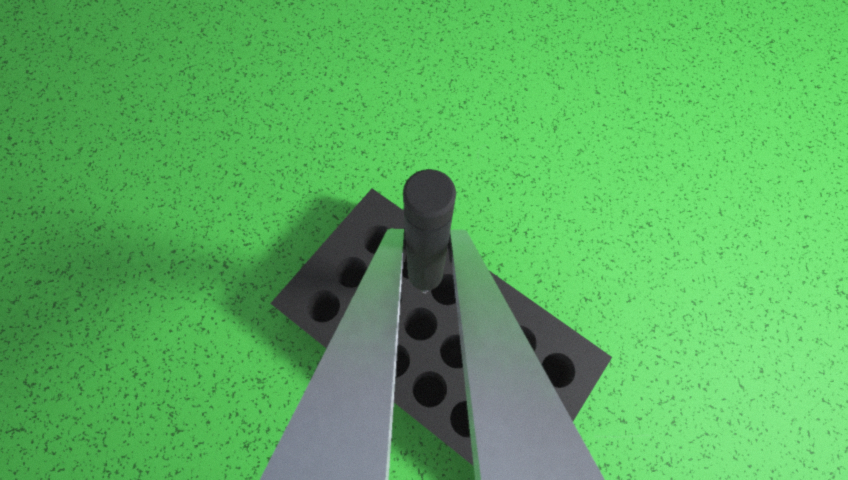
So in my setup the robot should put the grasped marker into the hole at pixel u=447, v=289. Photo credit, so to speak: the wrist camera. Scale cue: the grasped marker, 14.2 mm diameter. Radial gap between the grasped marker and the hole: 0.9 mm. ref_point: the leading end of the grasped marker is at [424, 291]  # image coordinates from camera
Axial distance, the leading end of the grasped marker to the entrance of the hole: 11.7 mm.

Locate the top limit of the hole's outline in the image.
[446, 273]
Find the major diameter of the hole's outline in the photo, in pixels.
33 px
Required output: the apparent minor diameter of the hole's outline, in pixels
31 px
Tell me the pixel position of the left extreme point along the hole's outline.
[430, 289]
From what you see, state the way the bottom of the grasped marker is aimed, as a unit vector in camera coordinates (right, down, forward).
[-0.02, 0.34, 0.94]
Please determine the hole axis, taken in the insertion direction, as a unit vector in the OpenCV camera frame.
[-0.02, 0.34, 0.94]
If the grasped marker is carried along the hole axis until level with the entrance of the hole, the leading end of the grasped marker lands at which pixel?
[424, 297]
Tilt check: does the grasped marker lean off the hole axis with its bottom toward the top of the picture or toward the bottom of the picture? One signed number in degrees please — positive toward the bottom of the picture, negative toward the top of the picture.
0
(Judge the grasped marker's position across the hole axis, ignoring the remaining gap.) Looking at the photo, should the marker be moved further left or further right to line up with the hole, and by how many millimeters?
Further right, 11.2 mm
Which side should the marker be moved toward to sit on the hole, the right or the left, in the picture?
right
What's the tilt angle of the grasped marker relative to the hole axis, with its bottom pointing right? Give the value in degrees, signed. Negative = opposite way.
0
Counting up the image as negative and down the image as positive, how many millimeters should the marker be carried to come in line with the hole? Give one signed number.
-4.3 mm
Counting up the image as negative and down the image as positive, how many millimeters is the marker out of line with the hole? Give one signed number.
+4.3 mm
